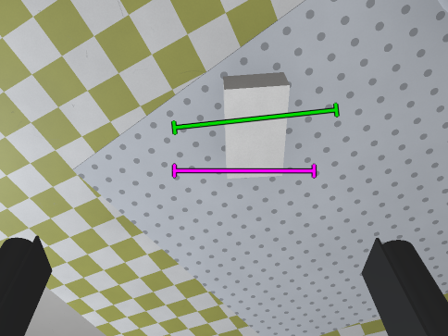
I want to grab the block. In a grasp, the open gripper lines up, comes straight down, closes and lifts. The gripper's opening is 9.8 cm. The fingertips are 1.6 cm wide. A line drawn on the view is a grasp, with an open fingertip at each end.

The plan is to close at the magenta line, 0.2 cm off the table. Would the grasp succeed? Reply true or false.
false
